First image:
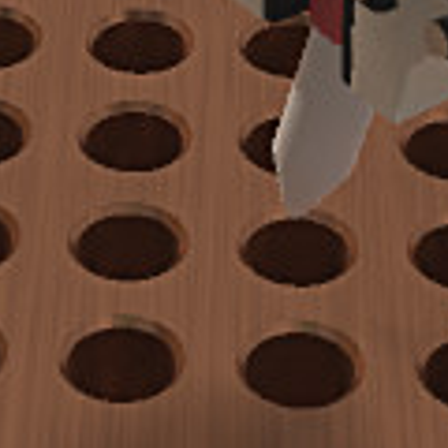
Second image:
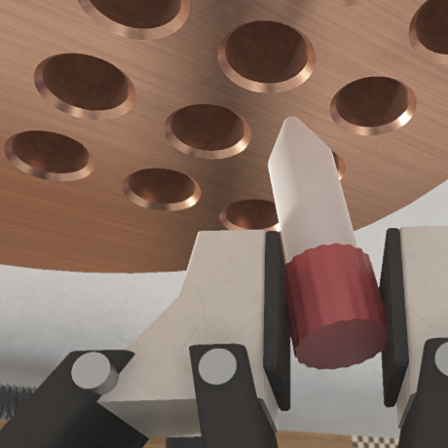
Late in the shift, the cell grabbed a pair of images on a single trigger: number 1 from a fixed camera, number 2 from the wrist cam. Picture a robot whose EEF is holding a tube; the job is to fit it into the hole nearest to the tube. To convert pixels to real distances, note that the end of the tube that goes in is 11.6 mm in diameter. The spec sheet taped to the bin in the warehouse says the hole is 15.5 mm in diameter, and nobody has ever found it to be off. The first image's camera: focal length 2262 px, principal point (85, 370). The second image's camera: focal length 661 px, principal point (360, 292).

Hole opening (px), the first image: (297, 245)
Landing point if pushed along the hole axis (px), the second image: (289, 74)
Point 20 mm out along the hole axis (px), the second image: (269, 146)
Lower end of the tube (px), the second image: (291, 122)
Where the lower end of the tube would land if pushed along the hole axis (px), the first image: (289, 270)

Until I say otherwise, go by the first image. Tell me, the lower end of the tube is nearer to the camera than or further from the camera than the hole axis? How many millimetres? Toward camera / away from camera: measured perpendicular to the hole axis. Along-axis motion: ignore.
Nearer, 5.7 mm

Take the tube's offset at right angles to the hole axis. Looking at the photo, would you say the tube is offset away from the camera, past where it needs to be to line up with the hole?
No
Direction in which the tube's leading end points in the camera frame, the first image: [-0.19, 0.68, 0.71]

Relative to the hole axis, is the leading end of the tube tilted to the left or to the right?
Left

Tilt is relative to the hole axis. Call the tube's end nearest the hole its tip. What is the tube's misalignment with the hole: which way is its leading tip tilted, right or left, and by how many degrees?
Left, 11 degrees
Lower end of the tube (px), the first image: (294, 210)
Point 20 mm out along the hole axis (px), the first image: (305, 139)
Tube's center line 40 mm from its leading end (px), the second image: (333, 301)

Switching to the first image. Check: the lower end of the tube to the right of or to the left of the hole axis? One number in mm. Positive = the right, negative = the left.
-0.9

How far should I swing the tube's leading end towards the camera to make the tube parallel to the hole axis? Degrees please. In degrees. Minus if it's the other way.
1
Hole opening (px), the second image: (267, 59)
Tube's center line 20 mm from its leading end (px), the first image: (331, 104)
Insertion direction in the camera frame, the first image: [0.01, 0.72, 0.70]
